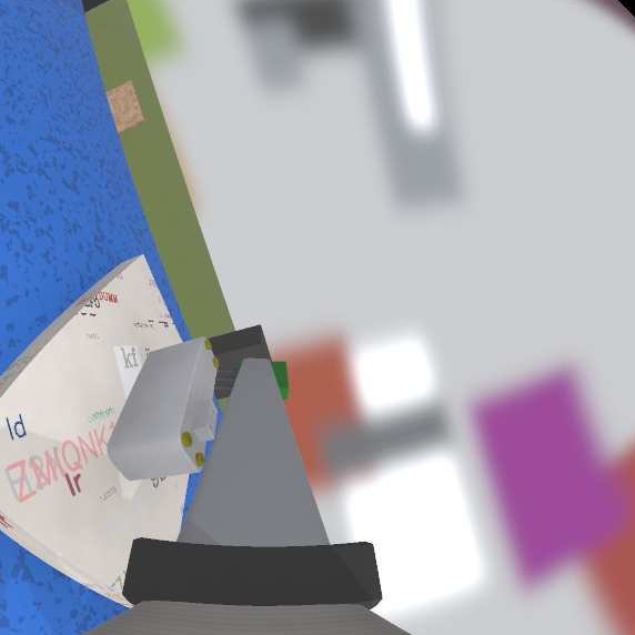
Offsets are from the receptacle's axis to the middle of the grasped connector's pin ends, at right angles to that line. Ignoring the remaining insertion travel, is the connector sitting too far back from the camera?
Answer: No.

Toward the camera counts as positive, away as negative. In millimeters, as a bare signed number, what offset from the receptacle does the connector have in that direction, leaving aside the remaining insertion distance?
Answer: 15

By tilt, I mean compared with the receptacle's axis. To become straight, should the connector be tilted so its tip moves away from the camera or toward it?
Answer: It should be tilted so its tip moves away from the camera.

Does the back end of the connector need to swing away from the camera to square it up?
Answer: No

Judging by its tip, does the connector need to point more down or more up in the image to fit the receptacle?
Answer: down

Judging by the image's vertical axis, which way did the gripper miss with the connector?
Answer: Up

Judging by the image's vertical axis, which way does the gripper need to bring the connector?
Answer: Down

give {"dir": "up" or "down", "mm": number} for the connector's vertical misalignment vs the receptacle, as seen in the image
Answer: {"dir": "up", "mm": 16}
